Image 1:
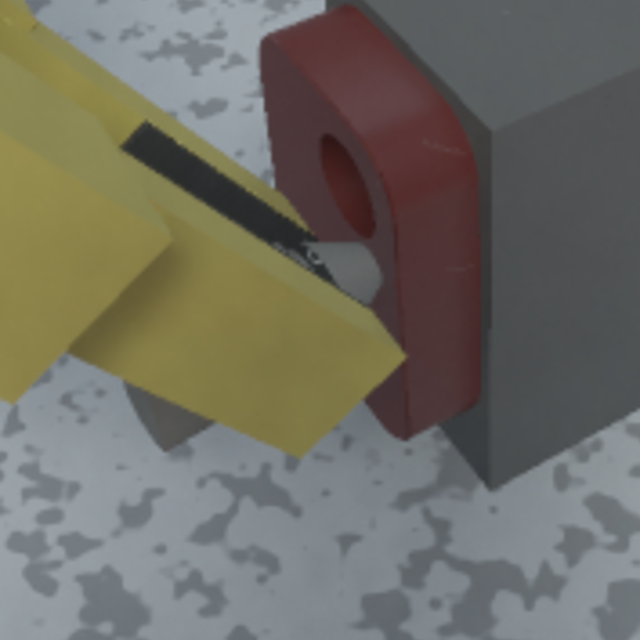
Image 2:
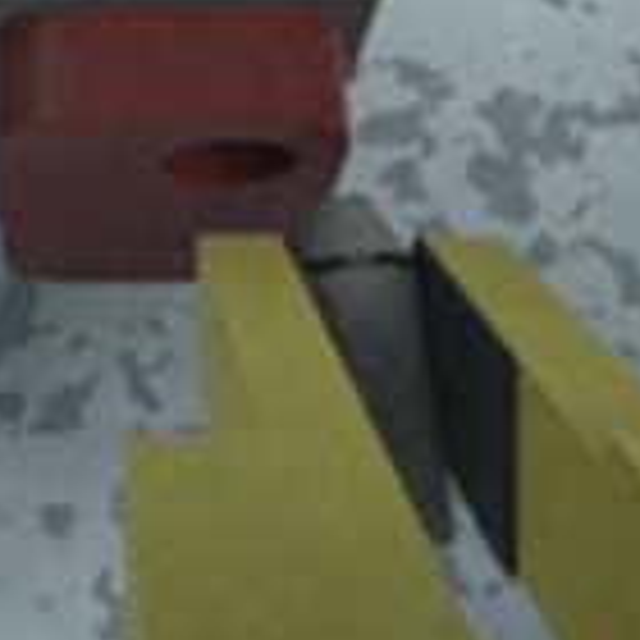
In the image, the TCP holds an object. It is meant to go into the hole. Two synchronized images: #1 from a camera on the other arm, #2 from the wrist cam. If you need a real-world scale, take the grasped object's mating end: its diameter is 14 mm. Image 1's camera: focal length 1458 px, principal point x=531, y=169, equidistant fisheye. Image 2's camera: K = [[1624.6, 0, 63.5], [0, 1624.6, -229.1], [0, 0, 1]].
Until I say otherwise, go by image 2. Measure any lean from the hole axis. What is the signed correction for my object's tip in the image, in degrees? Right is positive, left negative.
4°

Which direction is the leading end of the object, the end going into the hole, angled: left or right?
left

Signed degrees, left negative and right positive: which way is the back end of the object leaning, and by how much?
+4°

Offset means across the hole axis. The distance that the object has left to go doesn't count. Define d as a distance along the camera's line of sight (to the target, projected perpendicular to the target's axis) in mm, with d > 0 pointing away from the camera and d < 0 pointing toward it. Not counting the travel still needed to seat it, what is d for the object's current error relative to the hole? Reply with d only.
4.1

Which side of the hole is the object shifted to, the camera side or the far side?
The far side, 4.1 mm.

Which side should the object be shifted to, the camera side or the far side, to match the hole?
The camera side, 4.1 mm.

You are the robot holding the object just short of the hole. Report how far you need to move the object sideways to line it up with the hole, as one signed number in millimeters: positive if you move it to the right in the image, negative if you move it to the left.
-11.8 mm

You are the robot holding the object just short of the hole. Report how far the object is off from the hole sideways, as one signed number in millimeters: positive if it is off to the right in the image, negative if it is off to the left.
+11.8 mm

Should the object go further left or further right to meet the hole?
left
